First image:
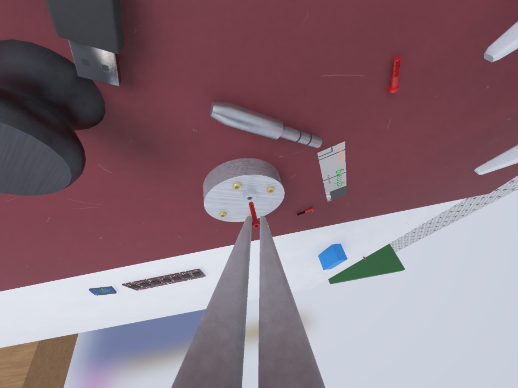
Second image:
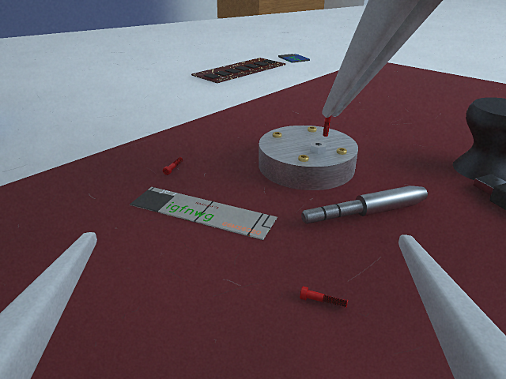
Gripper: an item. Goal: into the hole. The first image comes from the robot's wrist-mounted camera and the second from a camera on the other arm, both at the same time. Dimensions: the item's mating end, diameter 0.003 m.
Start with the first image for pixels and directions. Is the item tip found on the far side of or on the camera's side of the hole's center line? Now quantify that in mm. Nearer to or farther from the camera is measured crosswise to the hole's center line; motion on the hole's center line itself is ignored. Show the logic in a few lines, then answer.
The first image: tip at [250, 202], hole at [249, 198]
The second image: tip at [325, 135], hole at [318, 144]
Let g be the gap along the axis, d the offset away from the first image's camera, and s the offset to the right in the first image
s ≈ 0.0 mm
In the first image it looks 3.0 mm out along the axis: 0.83 g + 0.57 d = 3.0
In the second image it looks 3.3 mm across the axis (right is positive): -0.86 d - 0.5 s = 3.3
Solving: g = 6.2 mm, d = -3.8 mm
Answer: 3.8 mm to the camera's side
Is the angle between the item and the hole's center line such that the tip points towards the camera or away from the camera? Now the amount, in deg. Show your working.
If it were straight, the item would be seen about 57° from end-on
It's seen about 54° from end-on
Its rear end leans 57 - 54 = 3° towards the camera, so its tip points away from the camera
Answer: 3 degrees away
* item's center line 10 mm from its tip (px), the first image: [254, 216]
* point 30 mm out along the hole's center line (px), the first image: [258, 241]
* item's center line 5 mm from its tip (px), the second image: [326, 126]
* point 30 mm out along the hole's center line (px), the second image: [323, 90]
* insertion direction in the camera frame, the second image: [0.00, 0.86, 0.52]
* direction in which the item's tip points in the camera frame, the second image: [-0.02, 0.83, 0.56]
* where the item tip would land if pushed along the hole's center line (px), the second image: [324, 146]
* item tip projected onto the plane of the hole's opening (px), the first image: [249, 194]
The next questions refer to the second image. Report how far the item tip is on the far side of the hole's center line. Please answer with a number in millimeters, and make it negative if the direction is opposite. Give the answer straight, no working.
-1.9
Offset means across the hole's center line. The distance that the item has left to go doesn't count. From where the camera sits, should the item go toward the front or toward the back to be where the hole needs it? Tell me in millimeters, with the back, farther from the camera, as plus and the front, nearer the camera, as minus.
+1.9 mm
